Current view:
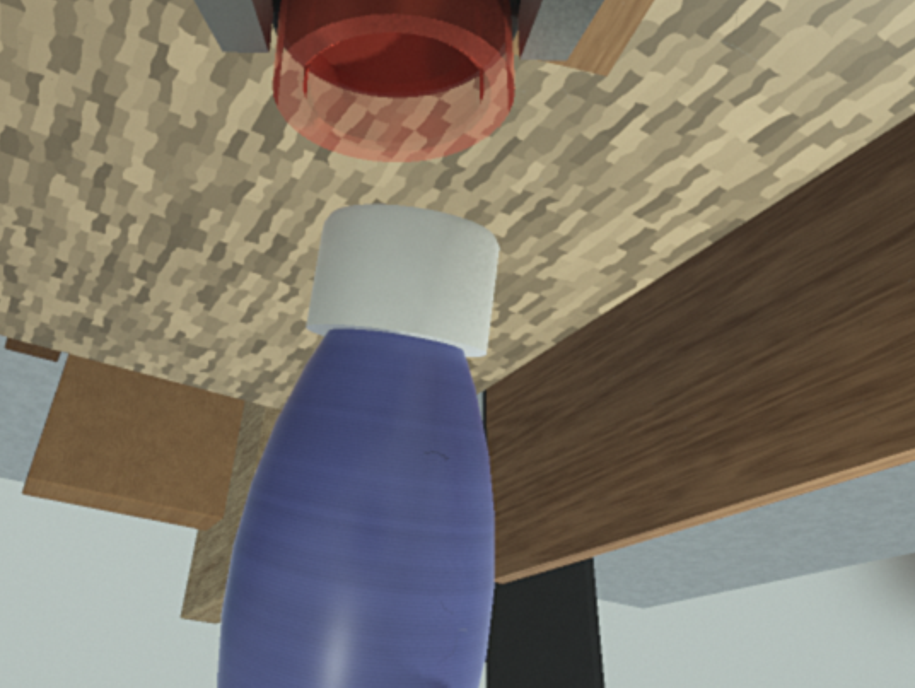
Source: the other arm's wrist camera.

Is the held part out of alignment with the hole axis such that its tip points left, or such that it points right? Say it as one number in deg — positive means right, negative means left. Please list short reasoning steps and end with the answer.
Tip at [411, 230]
50 mm back along its center line: [356, 607]
If it were straight, that would be at [406, 624]
The difference has a component of 51.0 px left
At about 8.3 px/mm, that's 51.0 / 8.3 = 6.1 mm
Its tail end leans asin(6.1 / 50) = 7° that way, so its tip points right
Answer: 7
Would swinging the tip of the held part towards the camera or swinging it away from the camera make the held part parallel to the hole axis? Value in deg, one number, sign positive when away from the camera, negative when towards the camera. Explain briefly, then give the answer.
If it were straight, the held part would be seen about 64° from end-on
It's seen about 75° from end-on
Its tail end leans 75 - 64 = 11° away from the camera, so its tip points towards the camera
Answer: 11
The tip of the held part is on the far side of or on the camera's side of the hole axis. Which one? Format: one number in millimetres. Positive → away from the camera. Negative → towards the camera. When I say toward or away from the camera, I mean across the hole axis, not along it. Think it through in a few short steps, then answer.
Tip at [411, 230], hole at [393, 98]
Gap along the axis ≈ 19.8 mm
Pushed straight in, it lands at [413, 112]
Its miss has a component of 13.1 px away from the camera
Scale that way ≈ 4.02 px/mm
Offset = 13.1 / 4.02 = 3.3 mm
Answer: 3.3
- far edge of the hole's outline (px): [393, 148]
